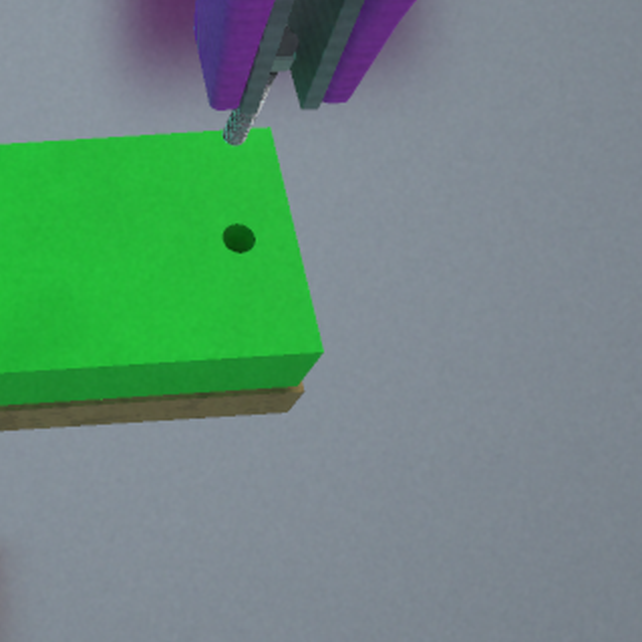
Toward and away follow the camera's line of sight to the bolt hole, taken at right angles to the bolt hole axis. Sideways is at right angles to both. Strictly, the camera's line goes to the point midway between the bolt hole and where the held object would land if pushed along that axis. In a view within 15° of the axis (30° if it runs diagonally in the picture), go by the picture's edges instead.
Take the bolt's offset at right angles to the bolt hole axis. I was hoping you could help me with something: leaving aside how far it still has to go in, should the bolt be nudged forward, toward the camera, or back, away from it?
forward

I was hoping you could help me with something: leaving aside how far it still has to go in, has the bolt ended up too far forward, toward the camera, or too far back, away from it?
back

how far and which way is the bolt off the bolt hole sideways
4.9 mm left

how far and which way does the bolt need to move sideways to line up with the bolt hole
4.9 mm right

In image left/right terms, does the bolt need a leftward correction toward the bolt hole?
No
